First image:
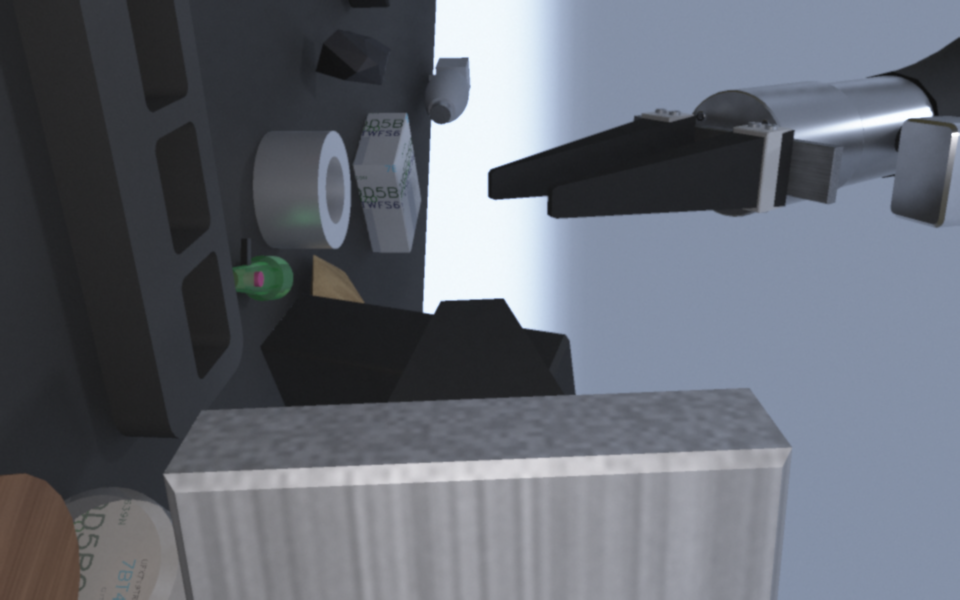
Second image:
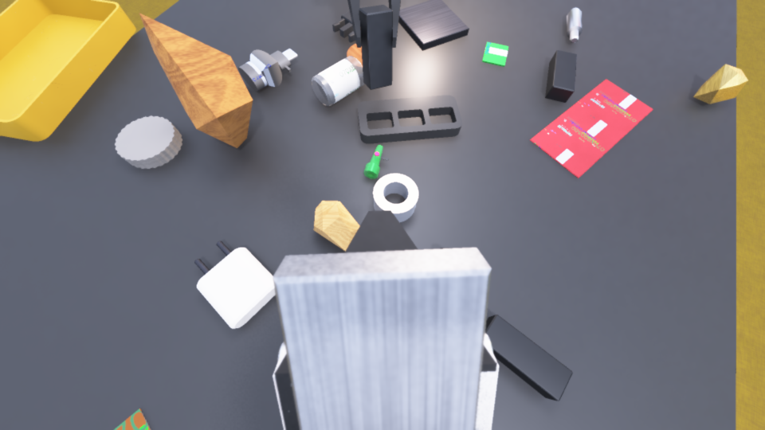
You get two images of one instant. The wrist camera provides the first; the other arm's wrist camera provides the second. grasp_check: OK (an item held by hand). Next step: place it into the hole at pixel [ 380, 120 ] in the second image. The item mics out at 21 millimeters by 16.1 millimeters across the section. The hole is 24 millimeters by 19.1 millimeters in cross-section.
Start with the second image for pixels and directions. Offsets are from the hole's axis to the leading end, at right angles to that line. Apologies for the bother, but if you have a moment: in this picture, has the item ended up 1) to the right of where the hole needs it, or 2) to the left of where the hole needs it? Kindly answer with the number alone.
2
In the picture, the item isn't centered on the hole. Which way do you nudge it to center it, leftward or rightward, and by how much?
Rightward, 2 mm
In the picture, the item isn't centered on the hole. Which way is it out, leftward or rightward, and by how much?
Leftward, 2 mm
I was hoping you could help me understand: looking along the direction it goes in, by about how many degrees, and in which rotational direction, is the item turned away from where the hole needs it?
17° counterclockwise
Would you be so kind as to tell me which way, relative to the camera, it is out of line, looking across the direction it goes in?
Away from the camera
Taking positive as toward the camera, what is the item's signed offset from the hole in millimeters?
-18 mm
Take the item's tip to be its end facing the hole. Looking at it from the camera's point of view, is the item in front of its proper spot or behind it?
behind
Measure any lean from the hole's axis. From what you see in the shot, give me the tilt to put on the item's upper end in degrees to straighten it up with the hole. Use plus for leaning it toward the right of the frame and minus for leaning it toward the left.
2°
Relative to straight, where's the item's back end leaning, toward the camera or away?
It's leaning away from the camera.
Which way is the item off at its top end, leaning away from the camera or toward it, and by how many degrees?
Away from the camera, 16°
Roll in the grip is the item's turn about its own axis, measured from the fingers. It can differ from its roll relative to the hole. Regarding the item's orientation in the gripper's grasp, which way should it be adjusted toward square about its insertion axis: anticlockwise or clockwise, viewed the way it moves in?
Clockwise
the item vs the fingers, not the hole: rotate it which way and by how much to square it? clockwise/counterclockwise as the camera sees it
clockwise, 21°
